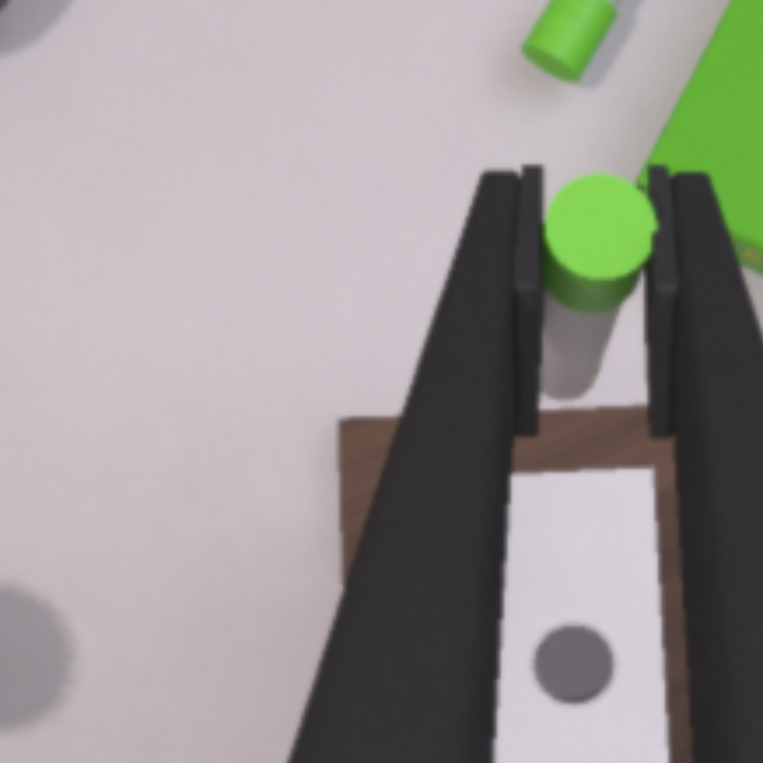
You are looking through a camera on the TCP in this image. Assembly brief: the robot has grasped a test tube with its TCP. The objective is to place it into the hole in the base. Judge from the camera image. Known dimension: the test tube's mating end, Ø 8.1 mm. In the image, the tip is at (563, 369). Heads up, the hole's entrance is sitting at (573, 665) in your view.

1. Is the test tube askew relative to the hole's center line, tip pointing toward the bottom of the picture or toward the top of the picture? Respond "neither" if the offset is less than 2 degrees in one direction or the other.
Down
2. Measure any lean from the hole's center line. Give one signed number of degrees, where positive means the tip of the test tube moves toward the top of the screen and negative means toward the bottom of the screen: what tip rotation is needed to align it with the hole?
4.6
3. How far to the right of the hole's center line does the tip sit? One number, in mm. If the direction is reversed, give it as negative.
-1.3
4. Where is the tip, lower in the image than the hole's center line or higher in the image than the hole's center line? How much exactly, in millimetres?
Higher, 34.9 mm
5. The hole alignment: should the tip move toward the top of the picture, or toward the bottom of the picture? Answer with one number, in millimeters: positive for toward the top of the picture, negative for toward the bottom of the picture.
-34.9
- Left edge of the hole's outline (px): (533, 665)
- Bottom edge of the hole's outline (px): (573, 704)
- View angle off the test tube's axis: 13.8 degrees
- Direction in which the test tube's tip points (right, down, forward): [-0.08, 0.33, 0.94]
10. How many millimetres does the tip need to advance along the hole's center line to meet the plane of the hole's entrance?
Hard to tell when looking along the axis: about 0 to 15 mm. A look from the side would settle it.
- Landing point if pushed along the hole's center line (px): (563, 374)
